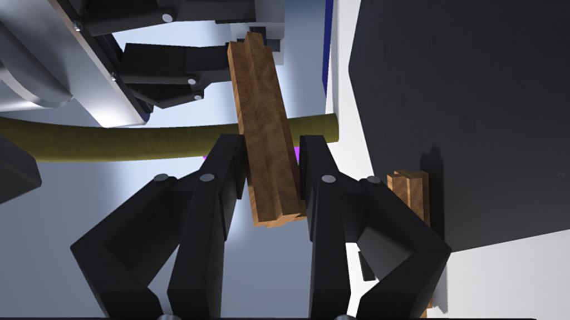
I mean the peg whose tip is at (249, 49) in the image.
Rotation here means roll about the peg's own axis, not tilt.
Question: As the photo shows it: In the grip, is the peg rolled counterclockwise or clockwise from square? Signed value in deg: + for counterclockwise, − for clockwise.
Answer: -19
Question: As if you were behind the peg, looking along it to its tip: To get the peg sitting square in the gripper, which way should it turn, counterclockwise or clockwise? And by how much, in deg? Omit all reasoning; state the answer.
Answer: 19° counterclockwise
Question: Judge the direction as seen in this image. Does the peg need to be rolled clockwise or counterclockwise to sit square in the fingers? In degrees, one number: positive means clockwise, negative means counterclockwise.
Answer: -19
